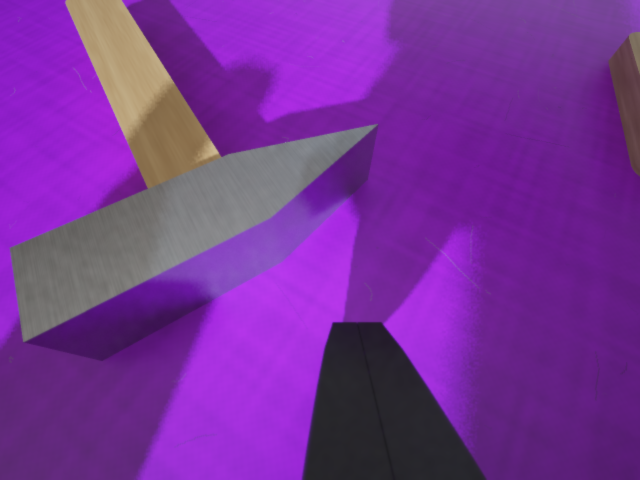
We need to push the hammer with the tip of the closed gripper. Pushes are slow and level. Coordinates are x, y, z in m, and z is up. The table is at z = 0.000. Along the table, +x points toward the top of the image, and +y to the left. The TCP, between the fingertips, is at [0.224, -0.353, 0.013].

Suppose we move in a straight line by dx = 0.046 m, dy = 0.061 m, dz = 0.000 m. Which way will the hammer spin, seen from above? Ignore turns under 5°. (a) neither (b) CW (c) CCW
a
